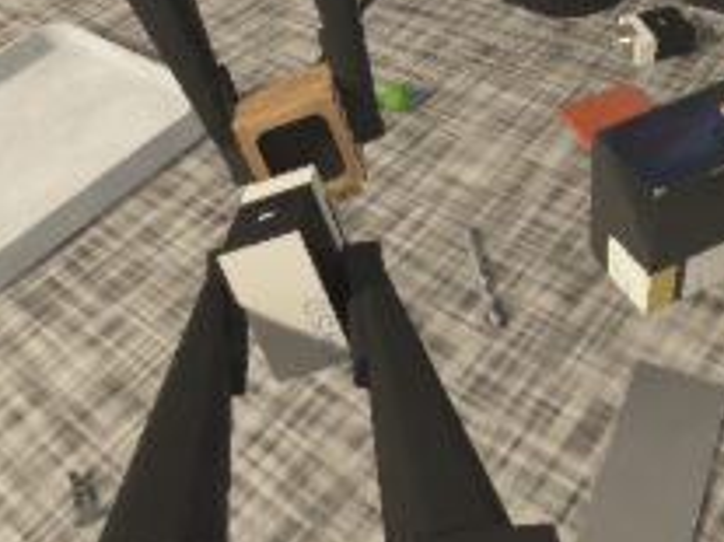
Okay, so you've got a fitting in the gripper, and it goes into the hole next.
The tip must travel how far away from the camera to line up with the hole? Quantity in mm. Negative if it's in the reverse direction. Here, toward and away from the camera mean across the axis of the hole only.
-3.4
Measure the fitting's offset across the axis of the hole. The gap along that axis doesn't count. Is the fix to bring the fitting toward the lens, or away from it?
Toward the lens, 3.4 mm.
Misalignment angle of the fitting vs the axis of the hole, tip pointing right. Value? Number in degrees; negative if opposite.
5.2
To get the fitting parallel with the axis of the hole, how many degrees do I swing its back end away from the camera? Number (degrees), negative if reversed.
5.7
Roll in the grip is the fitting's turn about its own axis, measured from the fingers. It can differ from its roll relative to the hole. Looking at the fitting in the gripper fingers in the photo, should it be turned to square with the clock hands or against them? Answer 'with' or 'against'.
with
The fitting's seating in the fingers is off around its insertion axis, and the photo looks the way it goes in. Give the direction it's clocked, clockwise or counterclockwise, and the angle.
counterclockwise, 20.0°
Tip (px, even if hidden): [307, 219]
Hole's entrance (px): [301, 155]
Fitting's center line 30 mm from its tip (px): [292, 286]
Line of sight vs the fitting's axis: 24.8°
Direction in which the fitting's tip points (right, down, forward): [0.01, -0.35, 0.93]
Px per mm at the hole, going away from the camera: 3.7
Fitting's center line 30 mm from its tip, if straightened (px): [307, 300]
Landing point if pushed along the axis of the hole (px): [308, 167]
